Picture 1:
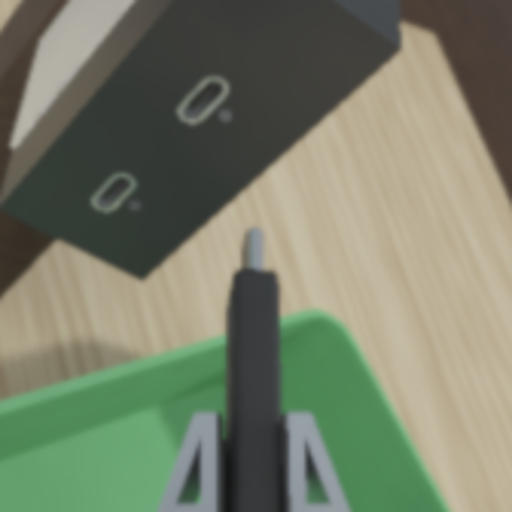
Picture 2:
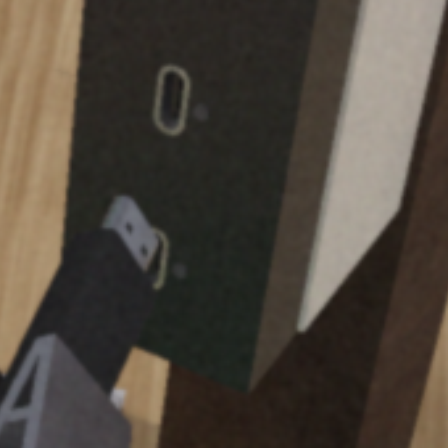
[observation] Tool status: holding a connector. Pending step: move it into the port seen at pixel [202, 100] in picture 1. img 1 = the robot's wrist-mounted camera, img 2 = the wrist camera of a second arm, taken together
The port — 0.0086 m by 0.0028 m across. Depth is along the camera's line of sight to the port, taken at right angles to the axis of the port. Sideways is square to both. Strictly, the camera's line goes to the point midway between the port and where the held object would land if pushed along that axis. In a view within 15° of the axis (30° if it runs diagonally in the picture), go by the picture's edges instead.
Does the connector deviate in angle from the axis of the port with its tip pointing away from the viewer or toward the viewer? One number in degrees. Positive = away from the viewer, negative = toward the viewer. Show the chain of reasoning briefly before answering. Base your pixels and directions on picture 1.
If it were straight, the connector would be seen about 48° from end-on
It's seen about 60° from end-on
Its tail end leans 60 - 48 = 12° away from the viewer, so its tip points toward the viewer
Answer: -12

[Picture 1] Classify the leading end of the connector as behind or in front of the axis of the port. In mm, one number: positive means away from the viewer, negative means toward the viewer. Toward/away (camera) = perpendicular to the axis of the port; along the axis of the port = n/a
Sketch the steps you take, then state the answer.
Picture 1: tip at (251, 242), port at (202, 100)
Picture 2: tip at (137, 220), port at (171, 100)
Let g be the gap along the axis, d the offset away from picture 1's camera, and s the offset to the right in picture 1
s ≈ 8.7 mm
In picture 1 it looks 17.7 mm out along the axis: 0.65 g + 0.76 d - 0.03 s = 17.7
In picture 2 it looks 6.3 mm across the axis (right is positive): 0.88 d + 0.48 s = 6.3
Solving: g = 24.8 mm, d = 2.4 mm
Answer: +2.4

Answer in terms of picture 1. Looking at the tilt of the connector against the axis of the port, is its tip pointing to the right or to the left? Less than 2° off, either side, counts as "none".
left

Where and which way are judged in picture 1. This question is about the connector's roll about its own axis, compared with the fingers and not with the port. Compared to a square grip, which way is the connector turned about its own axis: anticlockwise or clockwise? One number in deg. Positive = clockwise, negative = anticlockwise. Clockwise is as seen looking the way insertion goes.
+6

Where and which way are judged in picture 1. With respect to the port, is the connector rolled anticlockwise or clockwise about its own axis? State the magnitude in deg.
31° anticlockwise
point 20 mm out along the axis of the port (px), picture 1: (191, 197)
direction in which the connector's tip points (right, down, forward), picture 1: [0.01, -0.90, 0.44]
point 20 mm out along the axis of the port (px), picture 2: (90, 189)
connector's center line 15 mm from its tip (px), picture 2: (92, 315)
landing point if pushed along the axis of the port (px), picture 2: (237, 105)
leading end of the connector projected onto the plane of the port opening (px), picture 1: (259, 118)
